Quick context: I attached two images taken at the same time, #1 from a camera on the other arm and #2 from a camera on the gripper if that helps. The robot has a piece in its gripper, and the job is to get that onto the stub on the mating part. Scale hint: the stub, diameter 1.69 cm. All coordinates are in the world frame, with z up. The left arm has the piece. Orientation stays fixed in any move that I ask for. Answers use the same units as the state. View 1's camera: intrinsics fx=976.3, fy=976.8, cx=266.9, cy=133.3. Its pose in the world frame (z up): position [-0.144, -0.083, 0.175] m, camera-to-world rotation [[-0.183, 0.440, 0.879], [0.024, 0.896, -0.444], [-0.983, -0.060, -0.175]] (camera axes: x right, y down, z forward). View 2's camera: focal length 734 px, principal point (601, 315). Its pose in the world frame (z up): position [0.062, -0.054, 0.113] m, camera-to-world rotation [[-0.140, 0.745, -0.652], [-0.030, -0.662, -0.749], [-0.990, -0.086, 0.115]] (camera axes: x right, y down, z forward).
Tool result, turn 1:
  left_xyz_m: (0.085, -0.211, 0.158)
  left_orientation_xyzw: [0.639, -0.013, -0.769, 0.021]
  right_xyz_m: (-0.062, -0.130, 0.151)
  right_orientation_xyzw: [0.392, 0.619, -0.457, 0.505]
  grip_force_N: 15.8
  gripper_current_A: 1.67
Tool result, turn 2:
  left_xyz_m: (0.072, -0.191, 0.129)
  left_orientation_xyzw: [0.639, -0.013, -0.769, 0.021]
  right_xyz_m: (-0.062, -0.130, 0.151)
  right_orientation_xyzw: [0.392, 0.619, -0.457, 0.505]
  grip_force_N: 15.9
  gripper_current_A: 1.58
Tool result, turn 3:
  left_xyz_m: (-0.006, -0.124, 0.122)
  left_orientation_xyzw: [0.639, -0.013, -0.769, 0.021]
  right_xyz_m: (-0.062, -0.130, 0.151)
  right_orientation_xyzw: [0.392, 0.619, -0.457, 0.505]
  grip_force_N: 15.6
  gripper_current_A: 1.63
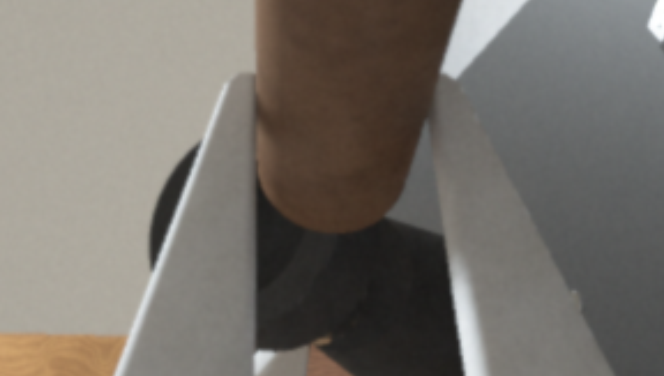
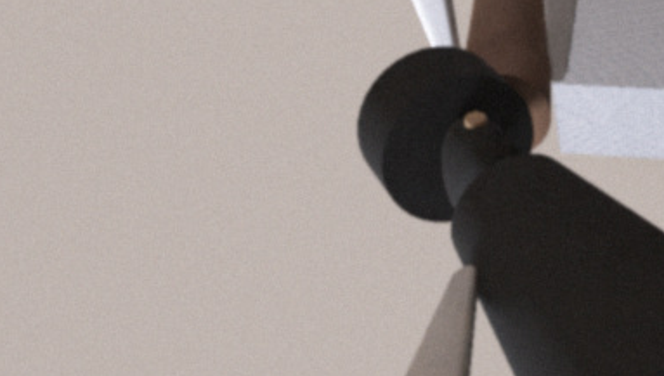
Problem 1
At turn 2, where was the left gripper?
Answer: (0.072, -0.191, 0.129)

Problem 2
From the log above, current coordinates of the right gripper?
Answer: (-0.062, -0.130, 0.151)

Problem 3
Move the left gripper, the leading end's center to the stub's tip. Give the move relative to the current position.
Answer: (-0.009, -0.004, -0.009)
